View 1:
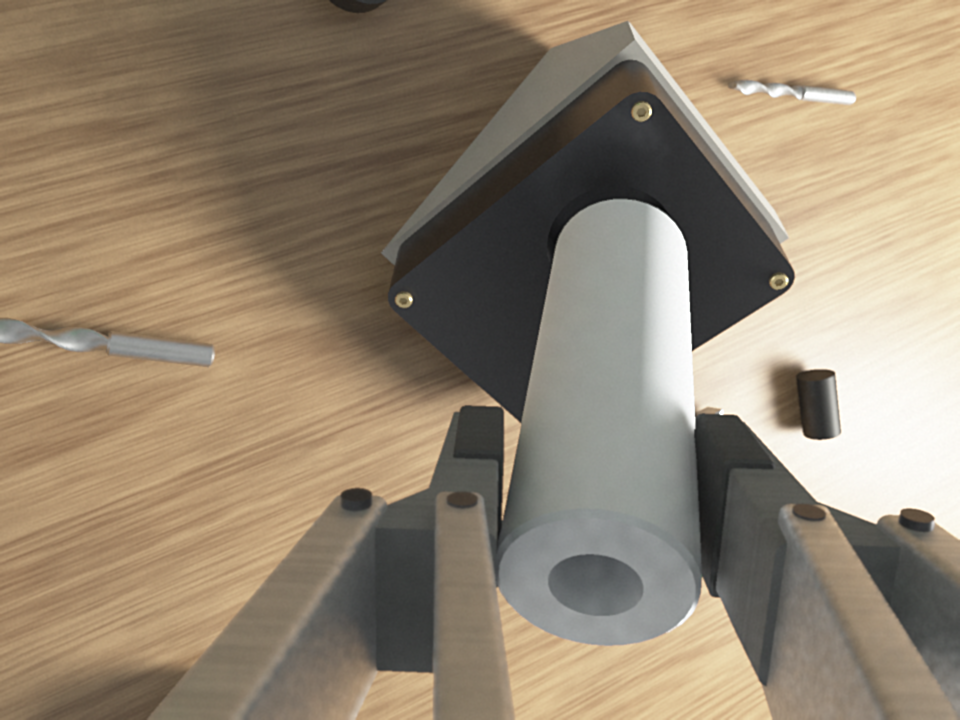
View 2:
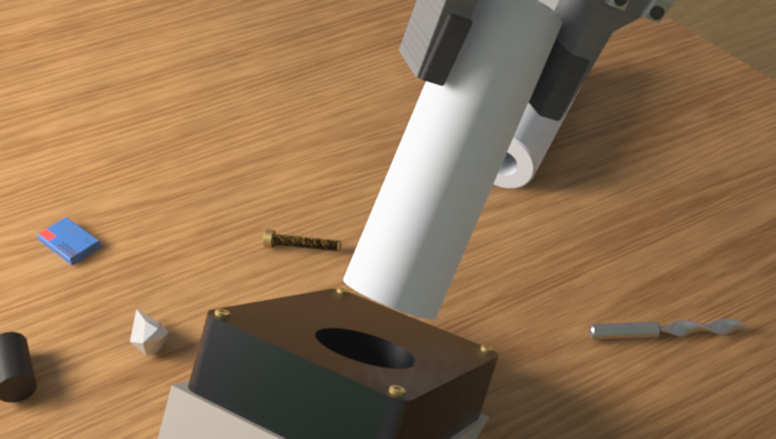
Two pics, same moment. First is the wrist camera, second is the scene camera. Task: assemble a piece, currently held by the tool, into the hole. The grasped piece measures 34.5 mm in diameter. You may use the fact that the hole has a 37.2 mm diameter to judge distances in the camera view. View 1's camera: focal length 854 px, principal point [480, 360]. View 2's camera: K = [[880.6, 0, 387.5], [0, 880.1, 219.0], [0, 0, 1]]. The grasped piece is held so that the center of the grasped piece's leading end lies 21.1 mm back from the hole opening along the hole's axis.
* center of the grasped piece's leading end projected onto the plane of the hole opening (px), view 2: [373, 355]
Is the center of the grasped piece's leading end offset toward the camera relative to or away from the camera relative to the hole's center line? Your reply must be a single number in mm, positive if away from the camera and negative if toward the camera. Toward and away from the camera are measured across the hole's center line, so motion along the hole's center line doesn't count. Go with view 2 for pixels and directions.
-6.6
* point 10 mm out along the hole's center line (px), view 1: [613, 262]
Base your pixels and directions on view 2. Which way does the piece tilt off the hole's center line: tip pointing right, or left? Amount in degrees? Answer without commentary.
left, 6°
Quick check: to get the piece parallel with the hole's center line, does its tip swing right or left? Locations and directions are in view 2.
right
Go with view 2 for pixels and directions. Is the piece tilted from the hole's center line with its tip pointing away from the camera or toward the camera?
toward
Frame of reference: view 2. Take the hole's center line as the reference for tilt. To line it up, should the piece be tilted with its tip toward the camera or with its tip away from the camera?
Tilt it 4° with its tip away from the camera.
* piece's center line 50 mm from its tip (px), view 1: [611, 371]
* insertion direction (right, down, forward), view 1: [0.03, -0.59, 0.81]
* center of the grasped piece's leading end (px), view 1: [619, 258]
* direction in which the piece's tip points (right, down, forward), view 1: [0.17, -0.59, 0.79]
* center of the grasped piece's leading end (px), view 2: [389, 298]
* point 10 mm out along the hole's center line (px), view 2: [373, 321]
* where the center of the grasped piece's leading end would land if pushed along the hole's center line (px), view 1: [612, 222]
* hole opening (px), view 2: [365, 347]
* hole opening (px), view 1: [610, 244]
